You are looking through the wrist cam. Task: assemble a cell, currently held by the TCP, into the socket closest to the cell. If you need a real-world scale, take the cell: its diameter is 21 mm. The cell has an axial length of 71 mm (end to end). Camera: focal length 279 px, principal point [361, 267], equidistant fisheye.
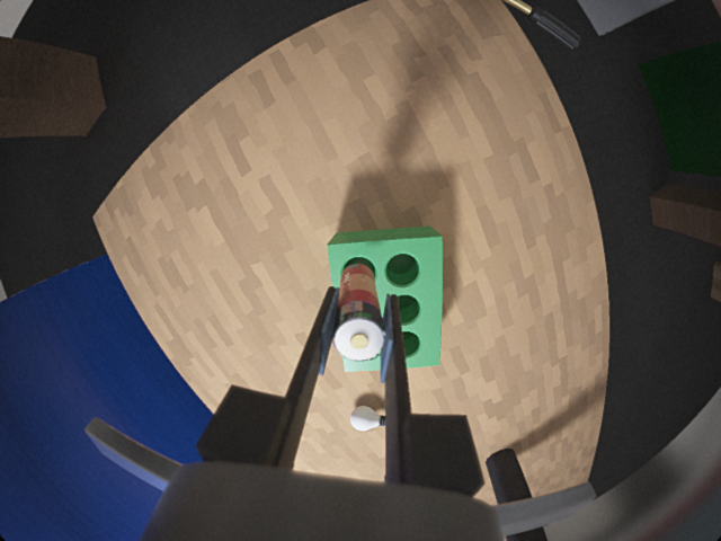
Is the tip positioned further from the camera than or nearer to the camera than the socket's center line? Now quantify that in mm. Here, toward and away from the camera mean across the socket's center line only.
4 mm nearer
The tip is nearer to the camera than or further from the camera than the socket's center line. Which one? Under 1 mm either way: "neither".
nearer
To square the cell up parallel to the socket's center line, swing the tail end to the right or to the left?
left
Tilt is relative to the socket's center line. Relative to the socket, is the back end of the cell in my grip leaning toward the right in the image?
Yes
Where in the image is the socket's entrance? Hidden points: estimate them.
[359, 273]
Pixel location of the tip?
[357, 279]
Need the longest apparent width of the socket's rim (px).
34
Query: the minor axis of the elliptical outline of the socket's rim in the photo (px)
32
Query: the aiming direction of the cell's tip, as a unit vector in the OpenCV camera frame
[-0.02, -0.30, 0.95]
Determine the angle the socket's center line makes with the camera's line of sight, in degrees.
18.8
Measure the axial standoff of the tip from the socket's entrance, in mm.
24
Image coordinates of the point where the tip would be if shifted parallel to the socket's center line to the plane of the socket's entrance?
[359, 268]
